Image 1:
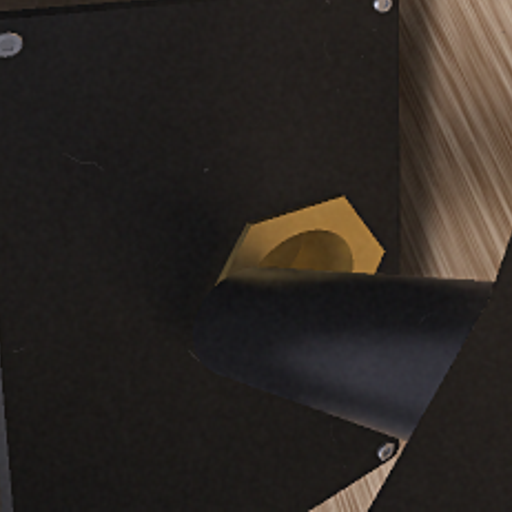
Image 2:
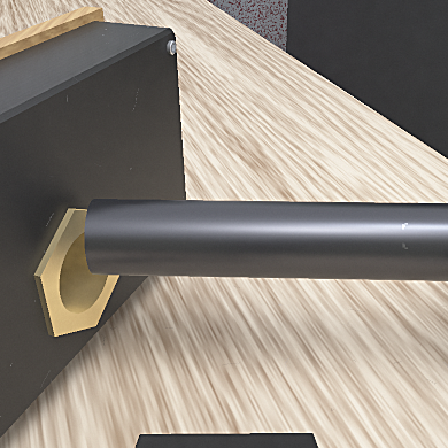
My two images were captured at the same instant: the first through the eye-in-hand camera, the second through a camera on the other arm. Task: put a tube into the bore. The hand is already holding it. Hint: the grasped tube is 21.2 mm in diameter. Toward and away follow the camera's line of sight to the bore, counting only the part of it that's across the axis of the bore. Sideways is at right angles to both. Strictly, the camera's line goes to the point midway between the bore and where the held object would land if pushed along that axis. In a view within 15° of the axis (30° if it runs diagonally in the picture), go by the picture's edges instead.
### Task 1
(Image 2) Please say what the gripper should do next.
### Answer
Swing the tube's back end 12.9° down in the image and 16.5° towards the camera, pivoting on its tip. Shift the tube 10.4 mm down in the image and 8.8 mm away from the camera. Then slide it straight in.
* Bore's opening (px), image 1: (301, 284)
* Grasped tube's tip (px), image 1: (249, 320)
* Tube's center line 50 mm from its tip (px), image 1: (360, 342)
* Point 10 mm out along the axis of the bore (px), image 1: (321, 302)
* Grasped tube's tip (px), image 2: (95, 236)
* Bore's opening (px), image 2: (86, 271)
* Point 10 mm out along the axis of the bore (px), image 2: (115, 279)
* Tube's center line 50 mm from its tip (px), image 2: (274, 239)
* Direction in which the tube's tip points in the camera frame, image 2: [-1.00, -0.02, 0.05]
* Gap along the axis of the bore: 5.5 mm
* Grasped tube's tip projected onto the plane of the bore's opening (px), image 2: (78, 232)
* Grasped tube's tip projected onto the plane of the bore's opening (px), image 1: (238, 309)
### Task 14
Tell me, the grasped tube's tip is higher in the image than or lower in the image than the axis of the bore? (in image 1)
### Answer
Lower
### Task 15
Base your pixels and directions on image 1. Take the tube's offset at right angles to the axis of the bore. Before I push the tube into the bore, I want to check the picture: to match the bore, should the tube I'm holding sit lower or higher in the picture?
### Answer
higher
